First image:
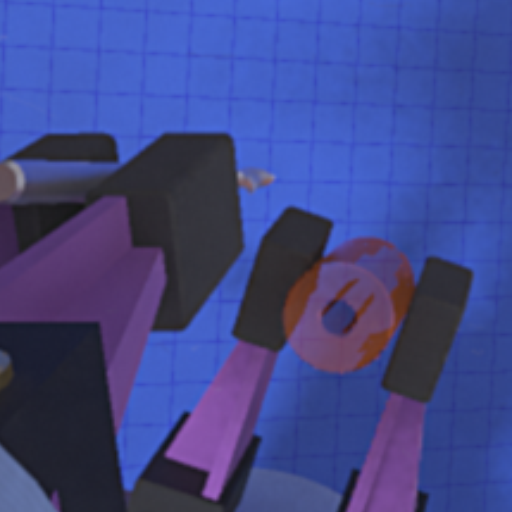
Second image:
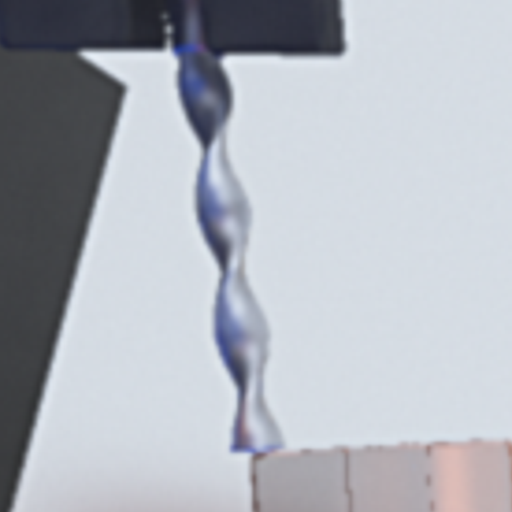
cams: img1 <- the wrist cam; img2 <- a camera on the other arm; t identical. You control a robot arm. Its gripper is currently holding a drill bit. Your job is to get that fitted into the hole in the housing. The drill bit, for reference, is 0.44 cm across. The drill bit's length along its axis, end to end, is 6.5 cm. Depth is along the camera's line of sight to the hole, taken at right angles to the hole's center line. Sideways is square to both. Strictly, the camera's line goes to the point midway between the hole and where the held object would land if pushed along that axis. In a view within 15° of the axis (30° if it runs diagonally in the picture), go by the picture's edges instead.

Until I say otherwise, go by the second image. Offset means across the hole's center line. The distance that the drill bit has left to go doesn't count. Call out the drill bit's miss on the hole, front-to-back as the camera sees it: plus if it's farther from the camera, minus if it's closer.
+24 mm

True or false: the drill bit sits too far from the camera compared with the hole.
True

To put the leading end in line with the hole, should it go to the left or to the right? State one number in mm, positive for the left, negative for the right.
-9

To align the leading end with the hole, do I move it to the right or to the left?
Right

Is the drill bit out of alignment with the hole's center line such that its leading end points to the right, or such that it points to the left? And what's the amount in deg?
4 degrees right

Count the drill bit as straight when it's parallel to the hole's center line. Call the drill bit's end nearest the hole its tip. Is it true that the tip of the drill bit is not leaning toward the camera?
No

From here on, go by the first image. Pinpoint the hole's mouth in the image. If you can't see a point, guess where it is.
[337, 318]

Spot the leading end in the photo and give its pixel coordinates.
[262, 180]

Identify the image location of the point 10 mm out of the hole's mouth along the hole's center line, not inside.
[322, 335]

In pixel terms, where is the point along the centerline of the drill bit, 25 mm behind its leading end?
[191, 181]

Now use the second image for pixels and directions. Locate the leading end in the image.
[259, 449]

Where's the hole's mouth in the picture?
[386, 445]

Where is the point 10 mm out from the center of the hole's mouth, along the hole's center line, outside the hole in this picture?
[377, 315]

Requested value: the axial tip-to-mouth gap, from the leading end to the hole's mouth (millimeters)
0

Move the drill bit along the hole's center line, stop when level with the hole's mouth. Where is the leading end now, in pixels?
[259, 453]

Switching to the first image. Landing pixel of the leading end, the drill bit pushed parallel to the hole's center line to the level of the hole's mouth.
[262, 180]

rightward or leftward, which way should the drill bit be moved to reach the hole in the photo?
rightward

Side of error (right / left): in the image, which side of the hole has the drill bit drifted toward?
Left
